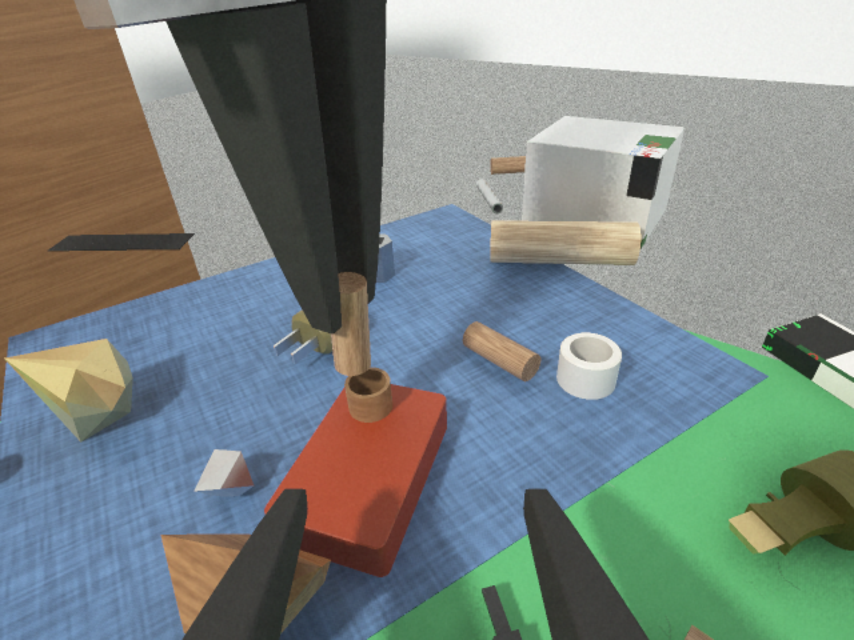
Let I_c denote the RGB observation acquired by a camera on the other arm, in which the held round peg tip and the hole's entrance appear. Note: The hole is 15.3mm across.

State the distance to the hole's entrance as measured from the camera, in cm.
21.2 cm
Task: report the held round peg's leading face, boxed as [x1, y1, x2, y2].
[334, 351, 371, 375]
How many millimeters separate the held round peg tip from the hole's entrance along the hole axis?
7.2 mm
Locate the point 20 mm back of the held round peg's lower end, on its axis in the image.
(349, 323)
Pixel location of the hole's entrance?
(367, 382)
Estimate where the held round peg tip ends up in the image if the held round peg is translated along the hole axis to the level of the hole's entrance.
(355, 376)
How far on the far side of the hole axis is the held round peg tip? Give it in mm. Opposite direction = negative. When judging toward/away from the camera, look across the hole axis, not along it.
4.4
